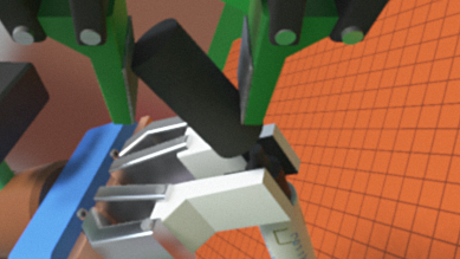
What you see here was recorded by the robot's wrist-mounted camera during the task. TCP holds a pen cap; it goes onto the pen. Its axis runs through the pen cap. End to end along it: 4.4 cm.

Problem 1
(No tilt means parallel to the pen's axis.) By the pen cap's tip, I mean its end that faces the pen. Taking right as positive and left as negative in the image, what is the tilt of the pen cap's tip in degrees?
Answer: 19°
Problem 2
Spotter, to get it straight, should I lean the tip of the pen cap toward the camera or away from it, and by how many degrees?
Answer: Away from the camera, 6°
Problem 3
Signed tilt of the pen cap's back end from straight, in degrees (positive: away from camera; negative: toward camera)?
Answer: +6°
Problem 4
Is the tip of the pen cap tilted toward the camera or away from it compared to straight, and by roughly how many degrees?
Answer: Toward the camera, 6°
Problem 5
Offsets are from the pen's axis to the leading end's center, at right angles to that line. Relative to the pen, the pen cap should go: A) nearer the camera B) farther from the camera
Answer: B
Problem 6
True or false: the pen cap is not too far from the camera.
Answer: True
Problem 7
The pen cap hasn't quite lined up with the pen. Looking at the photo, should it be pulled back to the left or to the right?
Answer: It should be pulled back to the right.
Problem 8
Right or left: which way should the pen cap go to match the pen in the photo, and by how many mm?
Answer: Right, 3.5 mm
